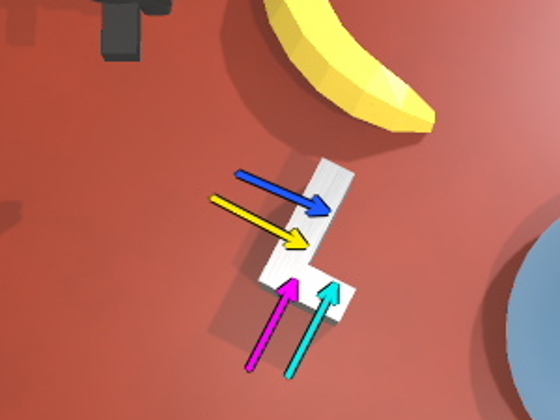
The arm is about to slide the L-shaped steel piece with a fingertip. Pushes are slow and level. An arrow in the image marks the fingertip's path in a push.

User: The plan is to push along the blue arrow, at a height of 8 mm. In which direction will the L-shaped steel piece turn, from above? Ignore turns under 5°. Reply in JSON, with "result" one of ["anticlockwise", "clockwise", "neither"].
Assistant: {"result": "clockwise"}
